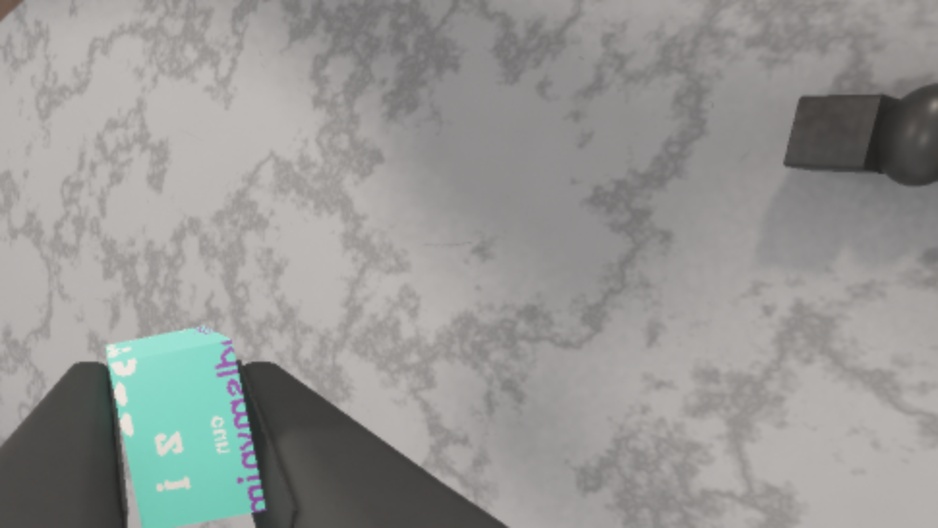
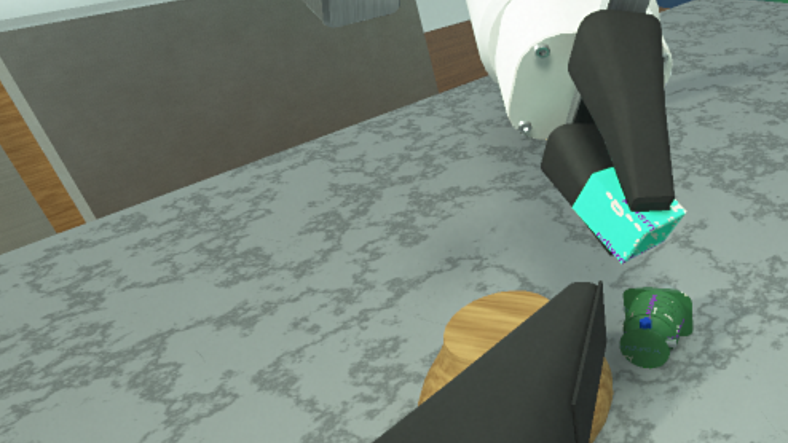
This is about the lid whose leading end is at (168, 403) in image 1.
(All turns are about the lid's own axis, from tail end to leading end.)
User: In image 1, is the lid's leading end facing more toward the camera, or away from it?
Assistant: Away
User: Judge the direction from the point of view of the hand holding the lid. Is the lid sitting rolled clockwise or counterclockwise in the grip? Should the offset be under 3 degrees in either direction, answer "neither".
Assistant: Counterclockwise
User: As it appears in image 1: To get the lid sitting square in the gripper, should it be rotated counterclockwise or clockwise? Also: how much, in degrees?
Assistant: Clockwise, 12 degrees
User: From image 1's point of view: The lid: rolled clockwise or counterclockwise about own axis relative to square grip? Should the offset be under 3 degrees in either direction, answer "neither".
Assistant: Counterclockwise
